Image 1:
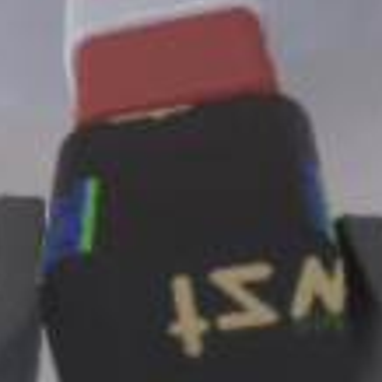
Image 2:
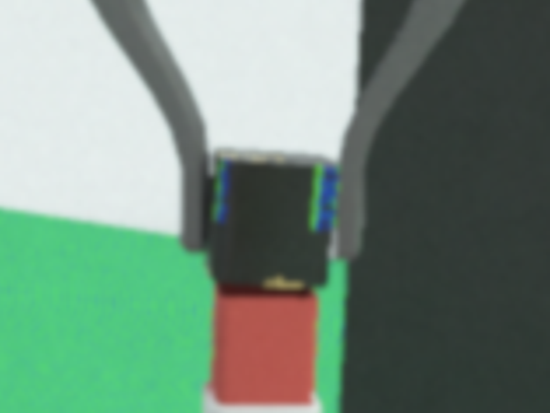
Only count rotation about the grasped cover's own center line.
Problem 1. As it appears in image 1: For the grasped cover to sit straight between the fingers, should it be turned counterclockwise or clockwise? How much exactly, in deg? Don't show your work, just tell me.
Clockwise, 16 deg
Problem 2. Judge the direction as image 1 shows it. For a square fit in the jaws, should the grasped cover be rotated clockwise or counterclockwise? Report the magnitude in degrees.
Clockwise, 16 deg
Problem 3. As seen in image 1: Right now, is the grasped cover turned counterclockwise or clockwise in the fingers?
Counterclockwise
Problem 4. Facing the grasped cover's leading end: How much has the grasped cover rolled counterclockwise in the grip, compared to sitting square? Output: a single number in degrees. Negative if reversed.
-16
